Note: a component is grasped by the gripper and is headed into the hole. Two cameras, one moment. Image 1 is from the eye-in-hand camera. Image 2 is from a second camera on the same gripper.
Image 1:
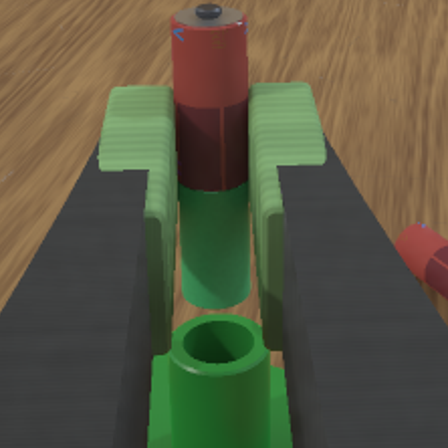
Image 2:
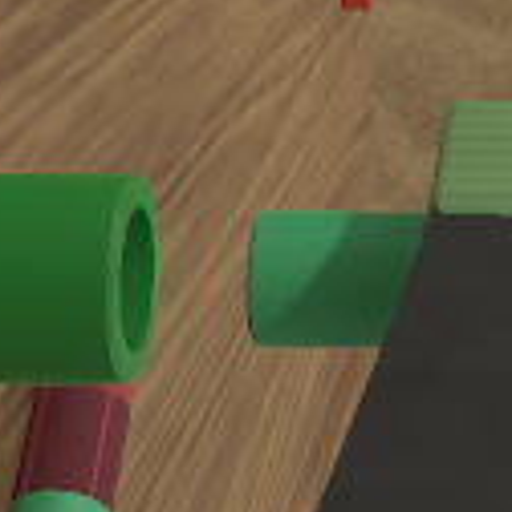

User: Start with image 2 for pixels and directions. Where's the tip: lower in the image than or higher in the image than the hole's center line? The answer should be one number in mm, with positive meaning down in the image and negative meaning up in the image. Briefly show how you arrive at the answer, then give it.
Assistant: Tip at (256, 278), hole at (137, 278)
Gap along the axis ≈ 9.1 mm
Pushed straight in, it lands at (137, 277)
Its miss has a component of 1.2 px up in the image
Scale that way ≈ 13.11 px/mm
Offset = 1.2 / 13.11 = 0.1 mm
=> -0.1
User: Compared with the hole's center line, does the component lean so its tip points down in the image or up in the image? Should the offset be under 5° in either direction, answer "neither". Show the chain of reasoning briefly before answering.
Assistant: Tip at (256, 278)
10 mm back along its center line: (387, 279)
If it were straight, that would be at (387, 279)
The difference has a component of 0.6 px up in the image
At about 13.07 px/mm, that's 0.6 / 13.07 = 0.0 mm
Its rear end leans asin(0.0 / 10) = 0° that way
=> neither
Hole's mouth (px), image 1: (218, 341)
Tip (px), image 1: (216, 292)
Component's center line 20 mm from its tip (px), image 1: (213, 174)
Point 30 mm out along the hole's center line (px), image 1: (214, 168)
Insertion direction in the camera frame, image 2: [-1.00, -0.01, -0.02]
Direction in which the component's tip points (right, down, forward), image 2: [-1.00, -0.01, -0.03]
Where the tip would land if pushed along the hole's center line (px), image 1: (217, 341)
